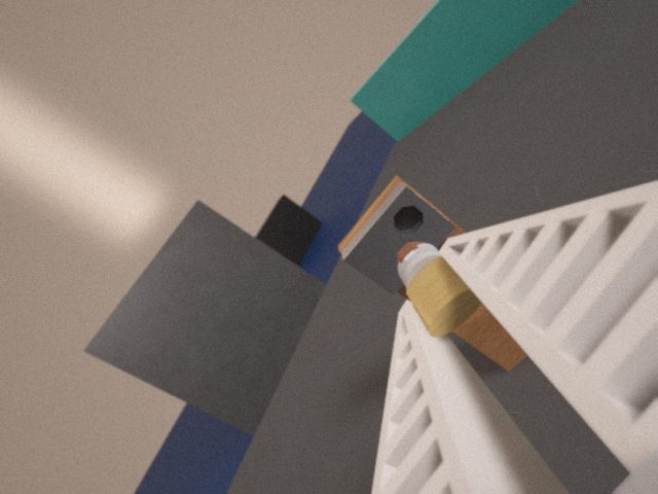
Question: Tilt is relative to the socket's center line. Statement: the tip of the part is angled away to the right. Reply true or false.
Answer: true
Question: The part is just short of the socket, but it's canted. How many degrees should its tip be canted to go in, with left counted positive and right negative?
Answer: +2.0°
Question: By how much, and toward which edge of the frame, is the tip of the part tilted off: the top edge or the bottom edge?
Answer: 5.9° toward the bottom edge
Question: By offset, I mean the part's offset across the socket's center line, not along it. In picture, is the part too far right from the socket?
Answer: No
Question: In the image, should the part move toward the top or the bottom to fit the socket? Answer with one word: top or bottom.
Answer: bottom
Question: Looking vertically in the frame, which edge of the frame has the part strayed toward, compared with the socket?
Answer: The top edge
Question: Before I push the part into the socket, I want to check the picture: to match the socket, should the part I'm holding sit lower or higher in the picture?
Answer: lower
